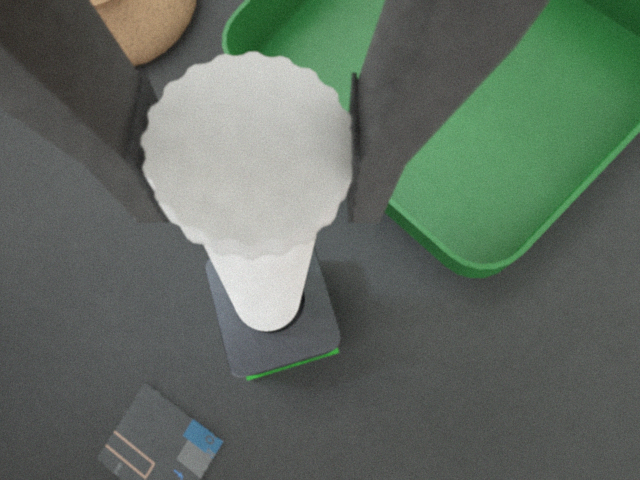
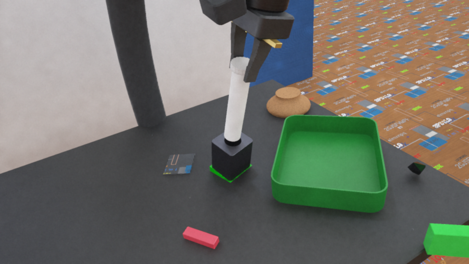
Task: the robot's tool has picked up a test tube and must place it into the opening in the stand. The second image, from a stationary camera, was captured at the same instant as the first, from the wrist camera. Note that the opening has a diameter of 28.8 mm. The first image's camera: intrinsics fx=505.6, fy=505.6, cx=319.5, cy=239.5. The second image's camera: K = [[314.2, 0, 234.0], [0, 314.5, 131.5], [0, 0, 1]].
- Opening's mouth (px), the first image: (272, 299)
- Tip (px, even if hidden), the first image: (267, 298)
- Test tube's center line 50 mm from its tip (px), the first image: (264, 270)
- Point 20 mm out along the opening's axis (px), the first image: (268, 292)
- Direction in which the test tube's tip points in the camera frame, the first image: [-0.08, 0.29, 0.95]
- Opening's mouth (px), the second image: (232, 140)
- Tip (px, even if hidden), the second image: (232, 135)
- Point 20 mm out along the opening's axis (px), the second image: (233, 131)
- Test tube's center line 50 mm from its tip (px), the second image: (235, 112)
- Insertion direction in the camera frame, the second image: [-0.04, 0.74, 0.67]
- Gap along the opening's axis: 9 mm
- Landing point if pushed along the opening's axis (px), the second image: (232, 140)
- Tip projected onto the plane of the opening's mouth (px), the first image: (268, 301)
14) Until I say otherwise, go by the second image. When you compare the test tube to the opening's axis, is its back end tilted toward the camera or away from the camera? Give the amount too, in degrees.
Toward, 1.3°
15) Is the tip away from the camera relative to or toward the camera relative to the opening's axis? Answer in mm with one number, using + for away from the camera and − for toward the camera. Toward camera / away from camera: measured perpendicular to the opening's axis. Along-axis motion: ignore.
1
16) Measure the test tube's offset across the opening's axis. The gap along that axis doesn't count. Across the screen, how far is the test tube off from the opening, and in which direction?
1 mm to the left
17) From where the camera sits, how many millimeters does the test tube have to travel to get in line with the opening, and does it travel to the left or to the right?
1 mm, to the right
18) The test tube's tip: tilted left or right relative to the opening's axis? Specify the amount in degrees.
Left, 4.0°
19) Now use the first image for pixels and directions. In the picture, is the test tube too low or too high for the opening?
It's too low in the picture.
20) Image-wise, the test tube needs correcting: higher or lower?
Higher
